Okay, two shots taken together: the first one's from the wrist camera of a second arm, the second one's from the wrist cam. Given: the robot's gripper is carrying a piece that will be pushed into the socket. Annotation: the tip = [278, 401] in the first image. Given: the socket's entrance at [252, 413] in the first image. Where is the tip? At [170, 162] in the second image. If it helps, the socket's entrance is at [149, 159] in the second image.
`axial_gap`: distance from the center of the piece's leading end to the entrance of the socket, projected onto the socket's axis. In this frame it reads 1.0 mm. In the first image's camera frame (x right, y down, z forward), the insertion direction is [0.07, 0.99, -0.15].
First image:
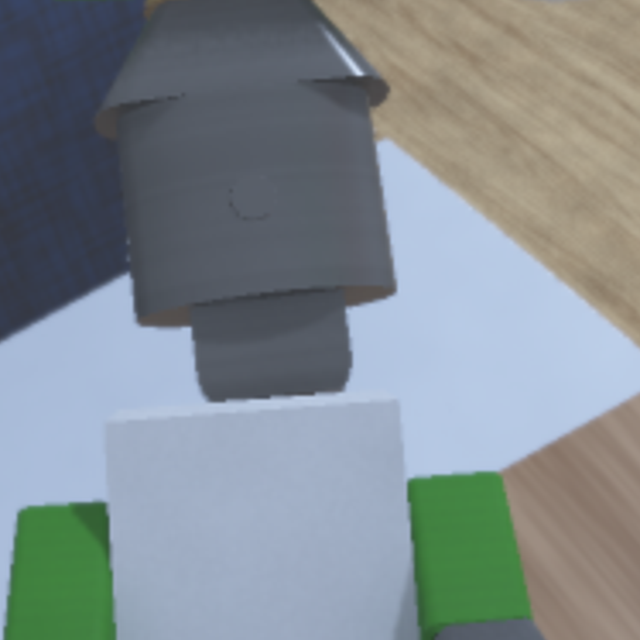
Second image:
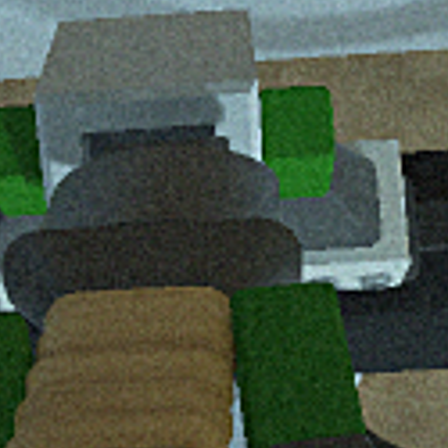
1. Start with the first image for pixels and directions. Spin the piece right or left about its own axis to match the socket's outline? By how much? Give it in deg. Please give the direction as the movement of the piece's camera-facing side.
Left, 0.9°

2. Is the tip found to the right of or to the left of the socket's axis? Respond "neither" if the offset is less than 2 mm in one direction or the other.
Right

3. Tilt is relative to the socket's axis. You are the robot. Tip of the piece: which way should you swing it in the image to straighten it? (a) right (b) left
b

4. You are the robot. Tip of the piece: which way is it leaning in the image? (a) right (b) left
a
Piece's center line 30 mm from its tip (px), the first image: [241, 99]
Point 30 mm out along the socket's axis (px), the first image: [231, 110]
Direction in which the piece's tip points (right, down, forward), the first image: [0.12, 0.98, -0.15]
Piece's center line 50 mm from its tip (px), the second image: [131, 380]
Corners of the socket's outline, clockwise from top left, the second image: [79, 132], [213, 123], [218, 185], [86, 193]
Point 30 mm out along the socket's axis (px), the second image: [139, 270]
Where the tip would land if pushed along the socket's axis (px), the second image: [171, 159]
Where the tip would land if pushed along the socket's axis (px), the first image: [279, 411]
